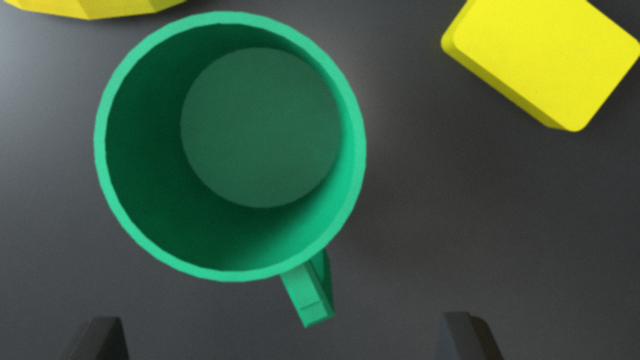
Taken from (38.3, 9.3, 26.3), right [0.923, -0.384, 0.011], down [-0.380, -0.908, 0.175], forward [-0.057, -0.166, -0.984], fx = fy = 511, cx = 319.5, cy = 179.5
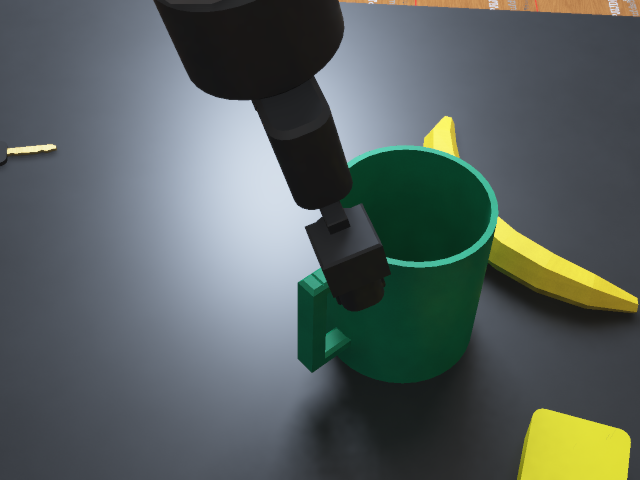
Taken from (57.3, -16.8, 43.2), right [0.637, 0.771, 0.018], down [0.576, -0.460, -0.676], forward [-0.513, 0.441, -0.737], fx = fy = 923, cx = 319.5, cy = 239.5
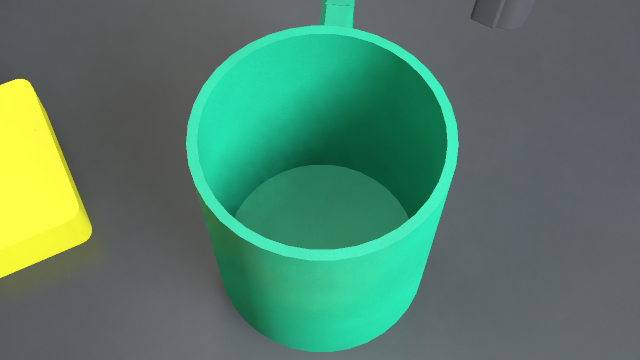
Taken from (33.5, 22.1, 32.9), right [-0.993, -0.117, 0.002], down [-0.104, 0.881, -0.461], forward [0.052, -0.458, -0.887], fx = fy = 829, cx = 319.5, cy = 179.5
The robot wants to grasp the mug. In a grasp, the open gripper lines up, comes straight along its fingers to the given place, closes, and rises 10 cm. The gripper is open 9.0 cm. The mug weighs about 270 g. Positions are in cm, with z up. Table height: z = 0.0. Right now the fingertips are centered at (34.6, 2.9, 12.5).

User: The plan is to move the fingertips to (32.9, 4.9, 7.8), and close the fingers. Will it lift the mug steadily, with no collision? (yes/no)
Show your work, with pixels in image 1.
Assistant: Open fingertips: (107, 255) and (347, 252)
Their height above the table: 7.8 cm
Way in: clear.
The fingers overlap it by 2.1 cm from their tips.
Width at the pads: 5.6 cm
Once gripped, the pads press on it head-on.
Weight: about 270 g
Center of mass: (257, 149)
The pads can hold that.
Answer: yes

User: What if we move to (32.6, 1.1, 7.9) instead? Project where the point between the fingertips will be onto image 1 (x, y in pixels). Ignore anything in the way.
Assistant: (259, 345)
